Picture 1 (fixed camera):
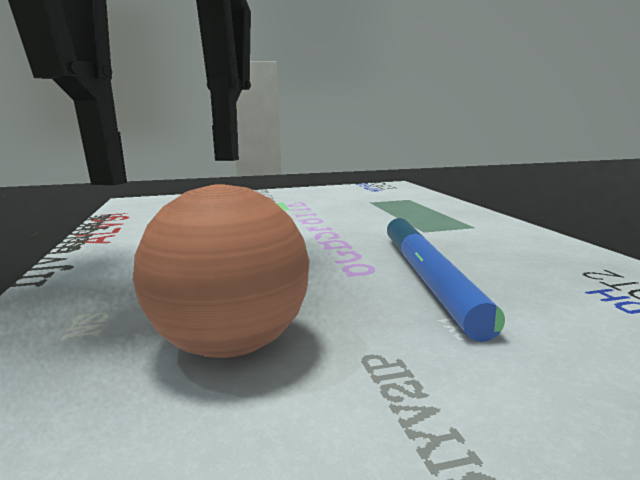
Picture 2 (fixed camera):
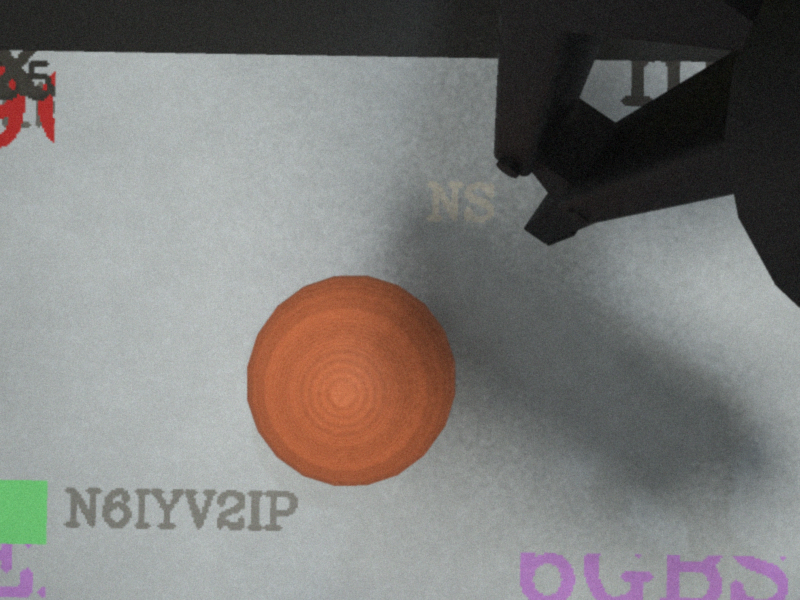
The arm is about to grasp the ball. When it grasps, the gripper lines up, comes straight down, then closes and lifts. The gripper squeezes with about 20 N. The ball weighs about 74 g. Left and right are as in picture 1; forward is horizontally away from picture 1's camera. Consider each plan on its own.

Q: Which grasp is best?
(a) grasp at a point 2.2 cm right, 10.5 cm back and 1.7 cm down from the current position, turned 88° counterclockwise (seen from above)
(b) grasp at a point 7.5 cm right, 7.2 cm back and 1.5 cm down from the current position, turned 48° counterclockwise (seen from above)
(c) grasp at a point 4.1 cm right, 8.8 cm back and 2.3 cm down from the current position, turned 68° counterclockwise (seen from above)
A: (c)

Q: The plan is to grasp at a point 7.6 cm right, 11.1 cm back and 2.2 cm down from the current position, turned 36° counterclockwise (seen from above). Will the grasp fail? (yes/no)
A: yes

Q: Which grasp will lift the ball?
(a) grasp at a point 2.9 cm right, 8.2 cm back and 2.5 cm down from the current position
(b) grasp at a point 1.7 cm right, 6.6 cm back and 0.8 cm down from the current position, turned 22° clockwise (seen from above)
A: (a)
